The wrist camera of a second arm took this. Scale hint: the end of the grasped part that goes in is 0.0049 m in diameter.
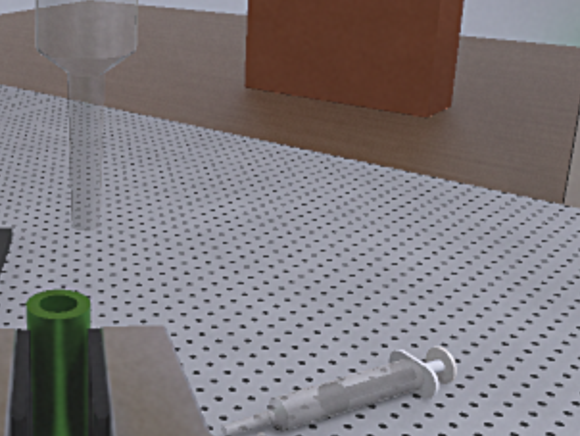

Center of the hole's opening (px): [58, 303]
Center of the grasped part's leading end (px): [85, 225]
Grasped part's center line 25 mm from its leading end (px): [86, 43]
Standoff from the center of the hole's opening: 11.5 mm
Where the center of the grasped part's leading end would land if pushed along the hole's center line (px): [86, 300]
